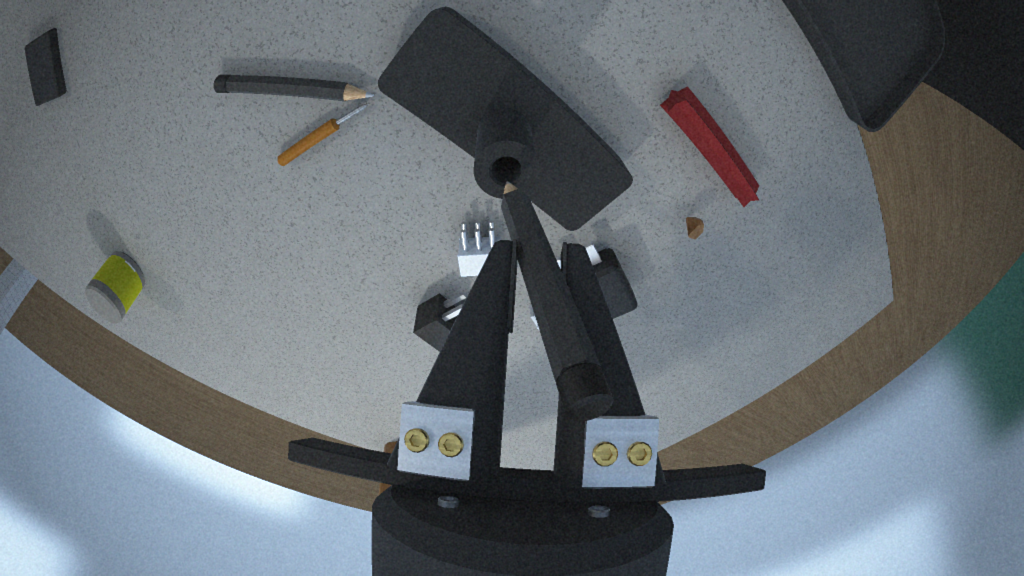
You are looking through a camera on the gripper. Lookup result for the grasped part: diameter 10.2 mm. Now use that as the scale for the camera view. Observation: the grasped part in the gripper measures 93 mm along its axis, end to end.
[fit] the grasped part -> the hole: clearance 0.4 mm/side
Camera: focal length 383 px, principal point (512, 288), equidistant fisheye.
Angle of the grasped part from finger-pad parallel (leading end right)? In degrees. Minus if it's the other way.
-16
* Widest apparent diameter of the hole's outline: 30 px
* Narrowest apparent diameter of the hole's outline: 26 px
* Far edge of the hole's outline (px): (507, 184)
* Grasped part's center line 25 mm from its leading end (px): (521, 219)

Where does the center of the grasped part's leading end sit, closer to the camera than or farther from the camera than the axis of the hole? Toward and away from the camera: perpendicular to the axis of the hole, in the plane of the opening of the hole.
Farther

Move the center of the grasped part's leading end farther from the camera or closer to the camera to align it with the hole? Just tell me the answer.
Closer
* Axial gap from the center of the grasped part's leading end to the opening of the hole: 0.2 mm
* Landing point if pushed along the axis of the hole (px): (507, 182)
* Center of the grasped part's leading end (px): (507, 182)
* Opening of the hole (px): (506, 171)
